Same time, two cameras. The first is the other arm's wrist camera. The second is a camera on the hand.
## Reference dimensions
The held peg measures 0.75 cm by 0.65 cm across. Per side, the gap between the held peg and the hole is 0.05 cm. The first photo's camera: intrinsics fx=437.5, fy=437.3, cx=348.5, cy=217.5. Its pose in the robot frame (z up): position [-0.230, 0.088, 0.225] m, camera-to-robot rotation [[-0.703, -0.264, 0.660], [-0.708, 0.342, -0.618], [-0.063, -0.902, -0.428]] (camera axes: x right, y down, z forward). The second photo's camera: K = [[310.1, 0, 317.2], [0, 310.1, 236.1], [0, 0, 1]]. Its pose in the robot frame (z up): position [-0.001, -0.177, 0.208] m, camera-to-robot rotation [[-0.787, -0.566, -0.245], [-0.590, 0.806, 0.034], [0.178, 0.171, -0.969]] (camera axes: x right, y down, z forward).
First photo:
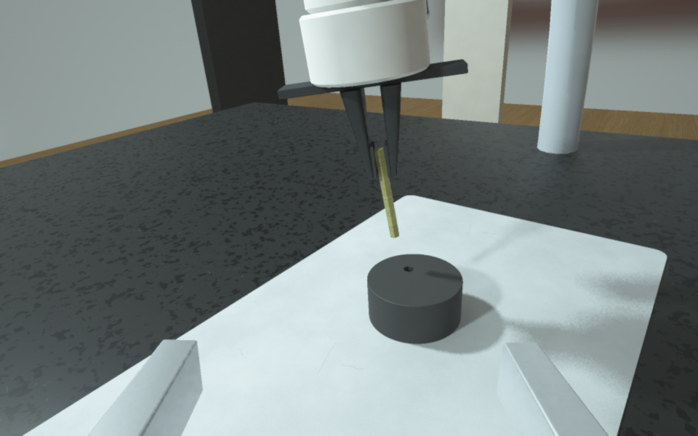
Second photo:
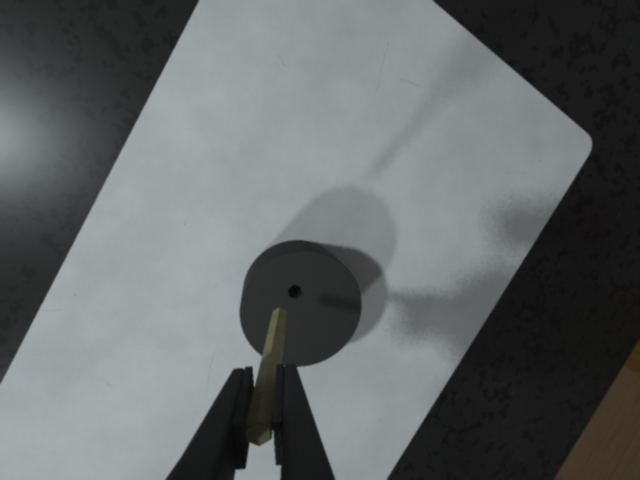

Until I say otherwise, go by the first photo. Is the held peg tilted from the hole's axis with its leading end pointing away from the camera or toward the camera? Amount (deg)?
1 degree away
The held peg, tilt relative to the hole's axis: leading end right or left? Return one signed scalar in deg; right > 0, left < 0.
8
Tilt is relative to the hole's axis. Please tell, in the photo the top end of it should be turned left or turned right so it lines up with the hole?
right
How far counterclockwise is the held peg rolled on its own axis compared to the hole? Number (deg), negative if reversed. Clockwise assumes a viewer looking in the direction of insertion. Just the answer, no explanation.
-6
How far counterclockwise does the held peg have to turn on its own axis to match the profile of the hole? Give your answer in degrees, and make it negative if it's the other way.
6
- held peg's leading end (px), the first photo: (394, 235)
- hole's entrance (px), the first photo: (409, 268)
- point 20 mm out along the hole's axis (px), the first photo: (408, 246)
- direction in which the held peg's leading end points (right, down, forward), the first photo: [0.21, 0.88, 0.42]
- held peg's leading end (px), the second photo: (280, 314)
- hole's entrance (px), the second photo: (295, 291)
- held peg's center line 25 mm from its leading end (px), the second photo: (274, 342)
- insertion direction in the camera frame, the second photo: [-0.18, -0.17, 0.97]
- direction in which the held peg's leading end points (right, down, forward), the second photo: [-0.04, -0.20, 0.98]
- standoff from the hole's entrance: 29 mm
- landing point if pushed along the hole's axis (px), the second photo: (277, 292)
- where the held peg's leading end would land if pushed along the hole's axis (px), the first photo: (395, 268)
